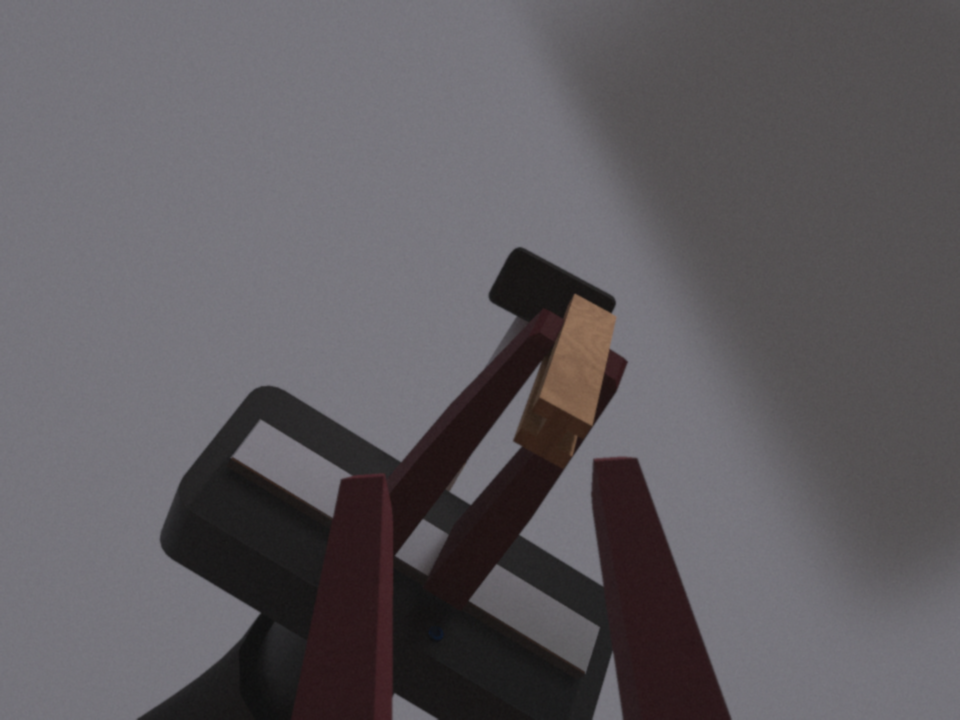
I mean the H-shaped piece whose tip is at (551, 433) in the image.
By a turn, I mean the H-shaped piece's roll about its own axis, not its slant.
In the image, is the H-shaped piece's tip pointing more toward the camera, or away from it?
Toward
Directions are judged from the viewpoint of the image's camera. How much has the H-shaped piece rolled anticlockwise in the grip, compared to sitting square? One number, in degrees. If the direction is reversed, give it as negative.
4
